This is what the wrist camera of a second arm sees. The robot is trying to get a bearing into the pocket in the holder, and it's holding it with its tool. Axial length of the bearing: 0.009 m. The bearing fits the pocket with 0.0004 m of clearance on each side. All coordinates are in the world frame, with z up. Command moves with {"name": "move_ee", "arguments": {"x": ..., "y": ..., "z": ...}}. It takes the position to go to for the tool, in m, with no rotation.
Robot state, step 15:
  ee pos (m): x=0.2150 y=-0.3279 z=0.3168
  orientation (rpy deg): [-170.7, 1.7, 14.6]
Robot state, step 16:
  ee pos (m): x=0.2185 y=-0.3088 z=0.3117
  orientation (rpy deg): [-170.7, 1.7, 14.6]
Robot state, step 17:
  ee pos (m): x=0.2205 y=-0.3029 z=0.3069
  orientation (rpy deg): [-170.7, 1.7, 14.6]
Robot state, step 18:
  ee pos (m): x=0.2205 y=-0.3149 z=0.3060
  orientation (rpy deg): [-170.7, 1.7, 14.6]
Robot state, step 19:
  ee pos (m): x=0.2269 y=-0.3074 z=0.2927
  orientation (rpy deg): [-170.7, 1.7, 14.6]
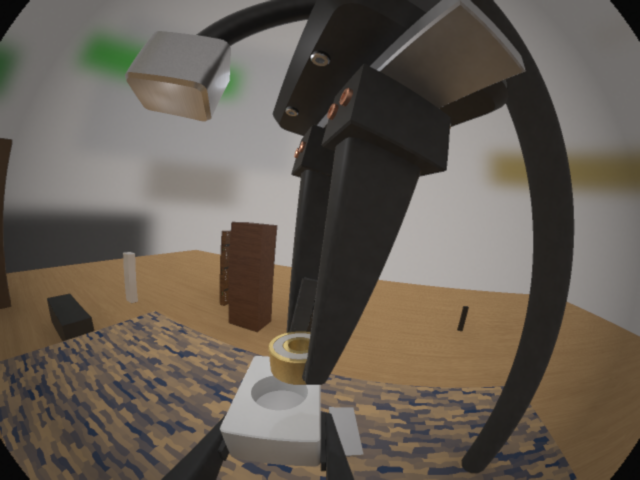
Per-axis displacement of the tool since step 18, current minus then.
x=0.0064 y=0.0075 z=-0.0133
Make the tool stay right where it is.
{"name": "move_ee", "arguments": {"x": 0.2269, "y": -0.3074, "z": 0.2927}}
